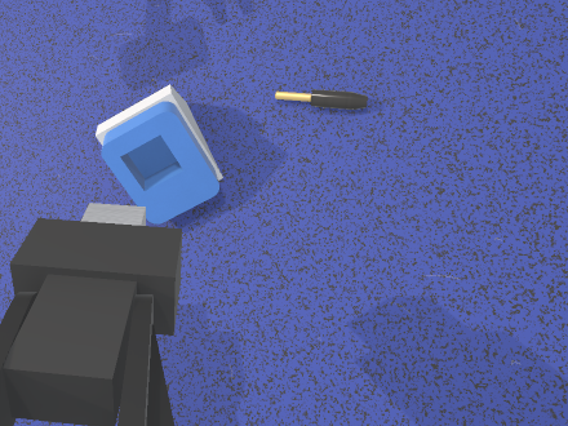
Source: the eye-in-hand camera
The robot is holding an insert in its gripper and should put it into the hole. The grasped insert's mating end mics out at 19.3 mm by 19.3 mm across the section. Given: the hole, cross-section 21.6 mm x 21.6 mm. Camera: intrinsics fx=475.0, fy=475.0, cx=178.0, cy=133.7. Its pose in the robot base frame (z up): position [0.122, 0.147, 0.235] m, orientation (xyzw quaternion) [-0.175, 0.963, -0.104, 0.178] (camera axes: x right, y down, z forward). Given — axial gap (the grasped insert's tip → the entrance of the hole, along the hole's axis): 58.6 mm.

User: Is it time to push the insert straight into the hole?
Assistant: No. Tilt the insert's tail end 8 degrees right, pivoting on its tip. Roll it 31 degrees counterclockwise, as seen from its tail end. Shift the insert 12 mm right and 5 mm farther from the camera. Then slide it straight in.
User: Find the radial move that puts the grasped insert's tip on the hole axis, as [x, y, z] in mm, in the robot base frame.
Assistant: [-10.7, -0.2, -7.6]
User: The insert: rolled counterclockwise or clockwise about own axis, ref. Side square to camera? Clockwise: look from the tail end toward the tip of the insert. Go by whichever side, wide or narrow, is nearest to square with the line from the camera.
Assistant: counterclockwise
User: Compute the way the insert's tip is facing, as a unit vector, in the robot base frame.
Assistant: [0.39, -0.54, -0.75]
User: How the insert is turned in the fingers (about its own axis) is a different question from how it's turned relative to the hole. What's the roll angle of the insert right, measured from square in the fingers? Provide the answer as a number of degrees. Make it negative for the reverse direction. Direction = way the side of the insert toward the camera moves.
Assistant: 0
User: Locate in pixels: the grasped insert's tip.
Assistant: [118, 227]
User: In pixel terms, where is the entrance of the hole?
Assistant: [152, 163]
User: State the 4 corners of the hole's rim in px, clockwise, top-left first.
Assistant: [120, 157], [160, 134], [183, 170], [144, 191]
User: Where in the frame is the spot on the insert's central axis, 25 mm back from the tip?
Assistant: [101, 276]
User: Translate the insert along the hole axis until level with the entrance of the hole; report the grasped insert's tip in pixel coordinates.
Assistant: [126, 153]
